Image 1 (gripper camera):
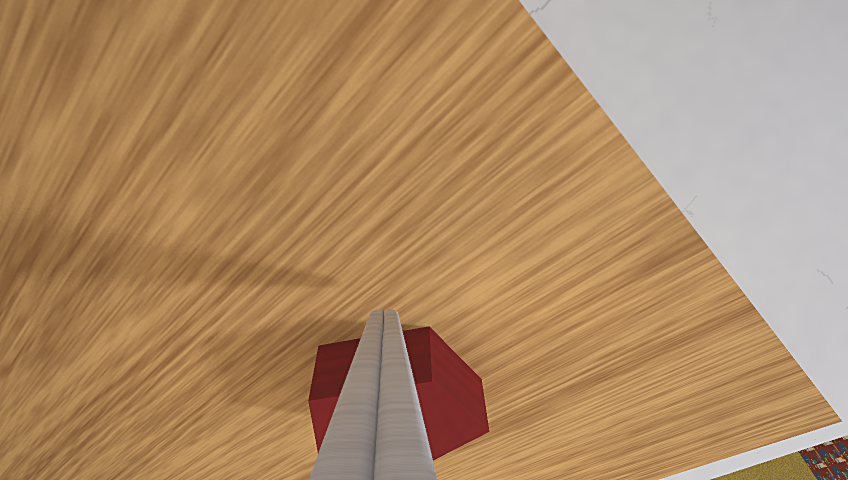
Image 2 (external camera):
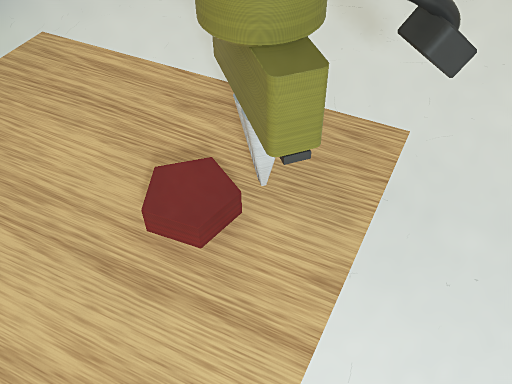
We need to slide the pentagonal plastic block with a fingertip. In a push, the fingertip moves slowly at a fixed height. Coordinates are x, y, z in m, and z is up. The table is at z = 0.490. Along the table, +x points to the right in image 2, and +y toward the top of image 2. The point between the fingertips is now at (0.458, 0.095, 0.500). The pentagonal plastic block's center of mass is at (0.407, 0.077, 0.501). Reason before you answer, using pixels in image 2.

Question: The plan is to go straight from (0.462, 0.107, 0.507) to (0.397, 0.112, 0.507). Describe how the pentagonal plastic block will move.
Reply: Center of mass: (191, 200)
Path: (266, 165) to (181, 162)
Looking along the push, its line passes 0.034 m right of the center of mass.
Pushing on the right turns it counterclockwise.
Answer: It slides, and turns counterclockwise by about 30° (seen from above).
